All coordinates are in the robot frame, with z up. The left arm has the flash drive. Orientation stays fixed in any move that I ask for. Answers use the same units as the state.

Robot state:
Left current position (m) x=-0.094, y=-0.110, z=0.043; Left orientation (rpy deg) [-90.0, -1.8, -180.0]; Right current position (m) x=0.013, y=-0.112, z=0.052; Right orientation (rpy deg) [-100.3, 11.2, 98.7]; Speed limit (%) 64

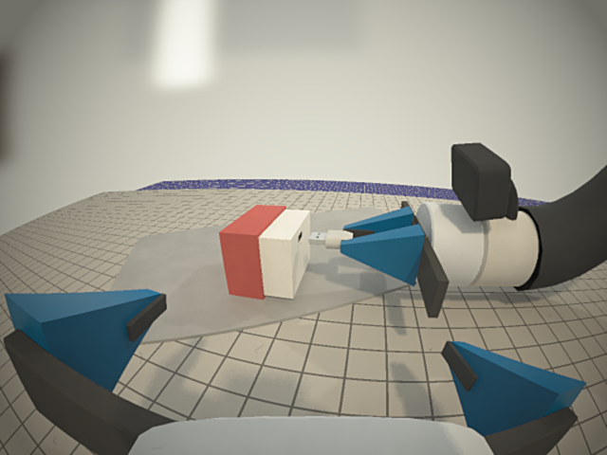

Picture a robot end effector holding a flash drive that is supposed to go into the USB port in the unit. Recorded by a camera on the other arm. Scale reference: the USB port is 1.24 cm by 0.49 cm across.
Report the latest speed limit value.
64%
